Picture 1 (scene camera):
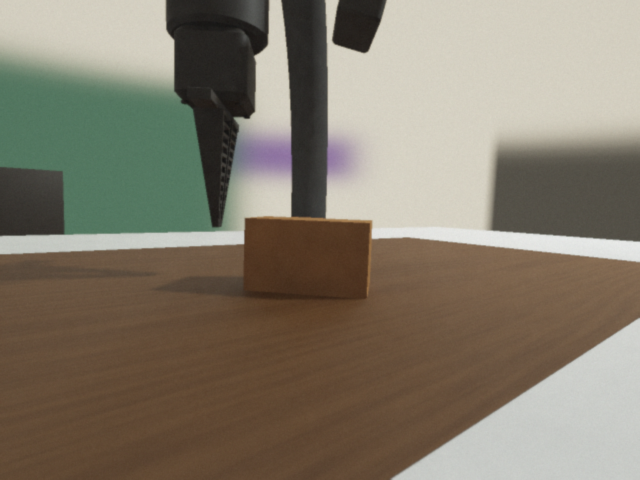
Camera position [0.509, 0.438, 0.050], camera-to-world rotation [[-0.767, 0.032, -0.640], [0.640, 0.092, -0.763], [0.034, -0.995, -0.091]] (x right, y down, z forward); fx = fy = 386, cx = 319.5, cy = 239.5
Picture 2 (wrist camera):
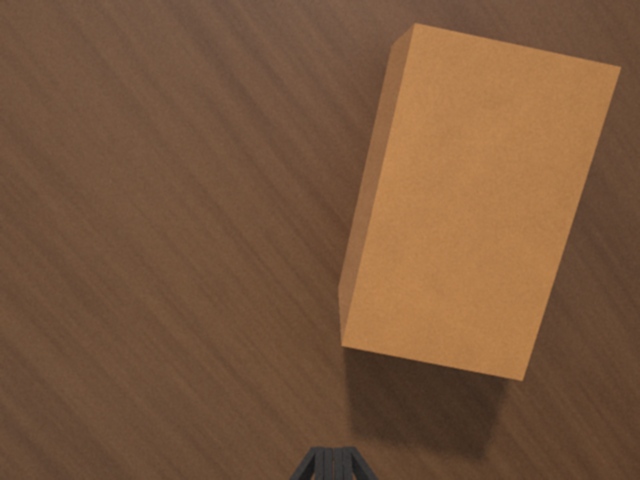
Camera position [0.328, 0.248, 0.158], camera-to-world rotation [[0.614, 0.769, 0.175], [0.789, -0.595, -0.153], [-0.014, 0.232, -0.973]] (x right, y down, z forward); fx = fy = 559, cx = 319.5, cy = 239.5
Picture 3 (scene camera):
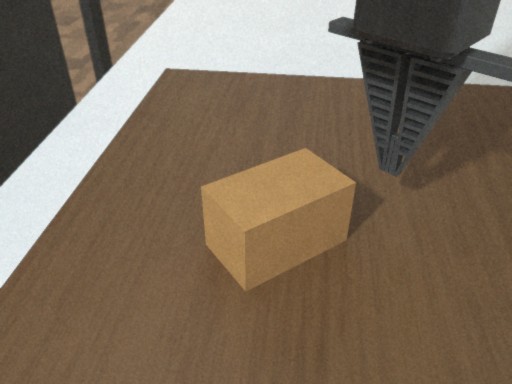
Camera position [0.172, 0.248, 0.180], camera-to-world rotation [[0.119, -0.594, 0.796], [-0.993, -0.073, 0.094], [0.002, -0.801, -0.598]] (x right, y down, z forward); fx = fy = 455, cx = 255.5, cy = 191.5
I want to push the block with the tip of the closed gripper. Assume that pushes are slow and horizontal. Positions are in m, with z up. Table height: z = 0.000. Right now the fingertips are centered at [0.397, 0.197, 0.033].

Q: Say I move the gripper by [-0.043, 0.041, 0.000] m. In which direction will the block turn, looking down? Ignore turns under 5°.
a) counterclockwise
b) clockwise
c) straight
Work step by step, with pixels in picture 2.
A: The push goes from [333, 453] to [362, 224].
In picture 2, it goes mostly up.
The center of mass is at [451, 199]. Projected to the push's height, it's at [463, 208].
The push's line passes left of the center of mass.
Pushing up, left of the center of mass, turns it clockwise.
Answer: b
